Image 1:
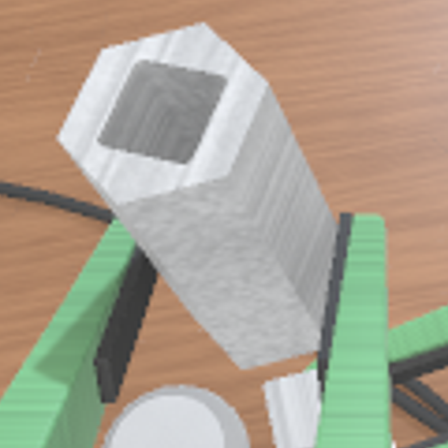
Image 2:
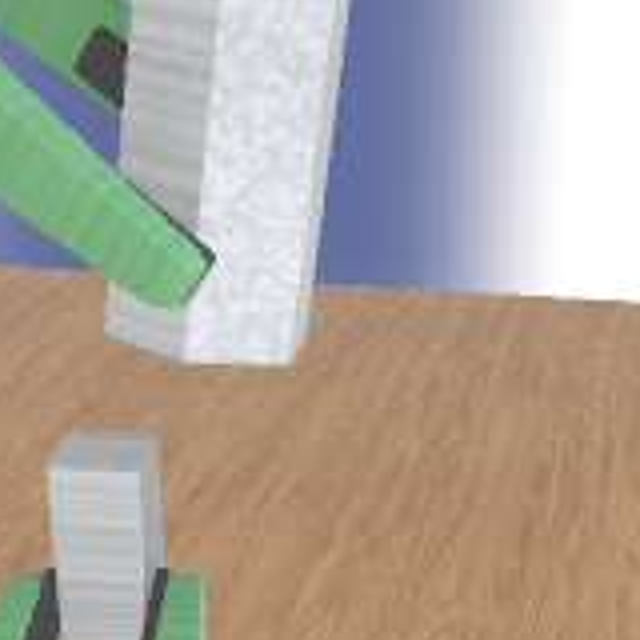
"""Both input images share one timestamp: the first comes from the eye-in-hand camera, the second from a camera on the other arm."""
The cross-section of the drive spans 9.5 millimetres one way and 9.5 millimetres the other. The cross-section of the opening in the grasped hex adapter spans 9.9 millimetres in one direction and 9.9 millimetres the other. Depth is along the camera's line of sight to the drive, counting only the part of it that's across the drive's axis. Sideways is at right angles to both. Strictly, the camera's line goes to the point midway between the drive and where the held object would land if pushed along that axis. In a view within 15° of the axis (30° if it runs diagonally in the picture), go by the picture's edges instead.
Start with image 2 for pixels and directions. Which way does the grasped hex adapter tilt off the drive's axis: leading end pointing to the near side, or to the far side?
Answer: Near side
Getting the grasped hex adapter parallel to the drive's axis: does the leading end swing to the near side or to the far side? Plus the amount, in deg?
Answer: Far side, 4 deg
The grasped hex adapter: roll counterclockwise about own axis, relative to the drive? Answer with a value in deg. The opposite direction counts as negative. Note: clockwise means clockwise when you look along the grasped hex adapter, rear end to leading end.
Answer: -32
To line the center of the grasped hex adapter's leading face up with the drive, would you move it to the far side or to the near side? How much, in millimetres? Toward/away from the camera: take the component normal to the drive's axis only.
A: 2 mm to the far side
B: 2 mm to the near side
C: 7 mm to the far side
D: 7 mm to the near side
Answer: A
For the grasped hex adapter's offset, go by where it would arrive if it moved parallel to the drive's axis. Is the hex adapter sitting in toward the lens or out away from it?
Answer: in
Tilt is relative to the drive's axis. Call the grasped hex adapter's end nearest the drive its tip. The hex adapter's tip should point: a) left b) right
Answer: b
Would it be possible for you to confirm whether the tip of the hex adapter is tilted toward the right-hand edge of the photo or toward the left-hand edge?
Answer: It is tilted toward the left-hand edge.
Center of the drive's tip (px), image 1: x=308, y=409
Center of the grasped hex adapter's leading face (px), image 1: x=275, y=292
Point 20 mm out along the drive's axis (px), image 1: x=287, y=360
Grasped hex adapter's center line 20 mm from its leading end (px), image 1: x=226, y=213
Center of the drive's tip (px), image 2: x=102, y=450
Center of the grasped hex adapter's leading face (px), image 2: x=207, y=338
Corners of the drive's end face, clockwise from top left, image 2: x=69, y=430, x=159, y=434, x=138, y=472, x=43, y=467
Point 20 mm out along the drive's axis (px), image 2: x=89, y=258
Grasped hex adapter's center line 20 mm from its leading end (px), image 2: x=229, y=130
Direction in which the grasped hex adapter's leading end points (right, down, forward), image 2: [-0.14, 0.93, 0.35]
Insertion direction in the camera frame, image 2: [-0.01, 0.90, 0.44]
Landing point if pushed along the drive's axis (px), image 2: x=212, y=454
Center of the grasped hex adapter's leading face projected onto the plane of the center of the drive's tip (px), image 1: x=288, y=325
